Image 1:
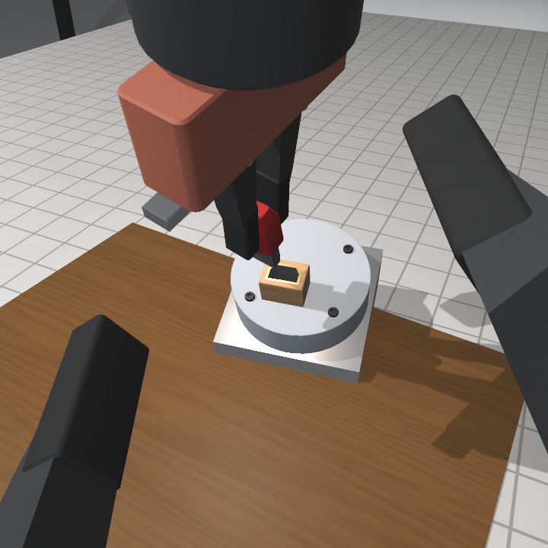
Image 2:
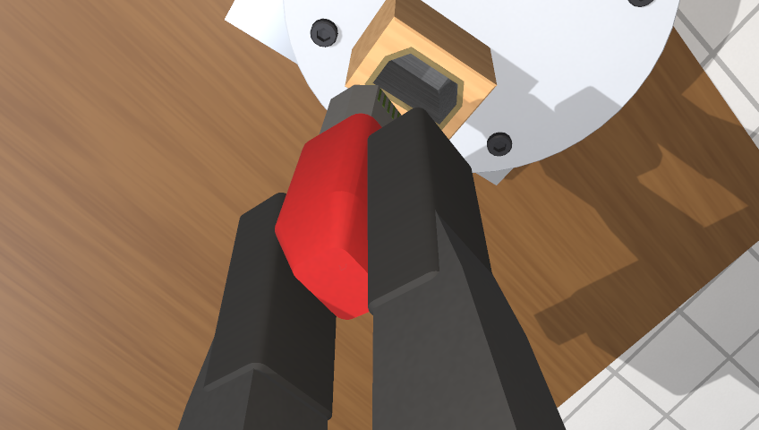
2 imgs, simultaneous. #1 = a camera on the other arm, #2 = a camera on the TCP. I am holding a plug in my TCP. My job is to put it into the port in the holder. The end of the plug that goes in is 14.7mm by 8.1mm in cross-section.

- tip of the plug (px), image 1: (266, 256)
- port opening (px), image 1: (284, 273)
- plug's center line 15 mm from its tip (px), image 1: (262, 239)
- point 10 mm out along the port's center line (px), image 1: (282, 262)
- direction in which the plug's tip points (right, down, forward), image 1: [0.12, 0.52, 0.85]
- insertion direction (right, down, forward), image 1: [0.08, 0.56, 0.82]
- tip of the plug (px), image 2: (377, 119)
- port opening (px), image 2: (420, 86)
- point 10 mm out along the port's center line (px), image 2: (420, 113)
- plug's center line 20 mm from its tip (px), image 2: (361, 193)
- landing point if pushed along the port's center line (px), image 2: (381, 75)
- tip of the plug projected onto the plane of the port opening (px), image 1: (269, 274)
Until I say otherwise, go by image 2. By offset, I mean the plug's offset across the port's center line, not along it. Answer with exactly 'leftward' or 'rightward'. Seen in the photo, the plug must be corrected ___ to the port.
rightward
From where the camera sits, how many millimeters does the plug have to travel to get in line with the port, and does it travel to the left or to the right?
7.2 mm, to the right
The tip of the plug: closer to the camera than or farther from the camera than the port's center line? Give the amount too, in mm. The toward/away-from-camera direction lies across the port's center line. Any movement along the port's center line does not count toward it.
1.8 mm closer
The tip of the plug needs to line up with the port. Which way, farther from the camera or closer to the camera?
farther
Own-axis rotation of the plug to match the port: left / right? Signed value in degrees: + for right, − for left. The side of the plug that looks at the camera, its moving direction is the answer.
-20
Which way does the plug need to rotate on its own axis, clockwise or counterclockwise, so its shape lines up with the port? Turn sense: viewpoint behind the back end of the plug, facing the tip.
counterclockwise
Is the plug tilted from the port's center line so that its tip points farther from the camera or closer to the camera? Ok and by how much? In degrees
2° closer
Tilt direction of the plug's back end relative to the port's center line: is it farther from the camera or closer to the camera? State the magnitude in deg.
2° farther
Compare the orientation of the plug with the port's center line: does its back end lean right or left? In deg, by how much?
3° left
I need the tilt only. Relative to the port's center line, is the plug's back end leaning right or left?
left
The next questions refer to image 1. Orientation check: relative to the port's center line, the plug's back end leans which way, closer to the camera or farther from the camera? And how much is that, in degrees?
2° closer
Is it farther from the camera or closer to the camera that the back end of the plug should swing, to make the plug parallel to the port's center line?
farther
